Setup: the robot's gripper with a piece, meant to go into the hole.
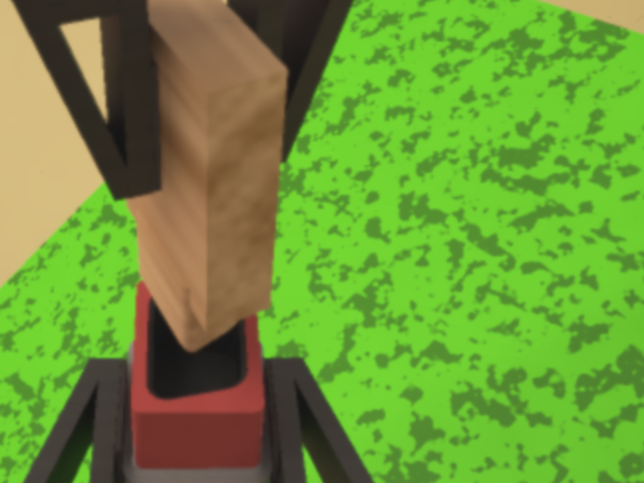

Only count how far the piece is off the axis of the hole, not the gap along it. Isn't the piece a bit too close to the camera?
No
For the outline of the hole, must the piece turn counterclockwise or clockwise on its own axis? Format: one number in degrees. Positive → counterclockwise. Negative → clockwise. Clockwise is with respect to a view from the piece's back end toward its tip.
-25
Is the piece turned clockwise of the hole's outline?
No.
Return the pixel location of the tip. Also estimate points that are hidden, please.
(194,313)
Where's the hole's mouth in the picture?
(196,341)
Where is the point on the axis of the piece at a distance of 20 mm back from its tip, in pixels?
(194,190)
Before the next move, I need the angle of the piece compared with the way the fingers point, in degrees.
0
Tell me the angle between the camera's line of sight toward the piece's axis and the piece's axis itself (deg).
40
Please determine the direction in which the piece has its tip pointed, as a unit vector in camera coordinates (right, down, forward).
[0.01, 0.75, 0.66]
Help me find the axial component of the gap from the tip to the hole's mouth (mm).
1.3
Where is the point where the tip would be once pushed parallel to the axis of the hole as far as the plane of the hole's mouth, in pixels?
(194,320)
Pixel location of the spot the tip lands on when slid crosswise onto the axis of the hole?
(196,334)
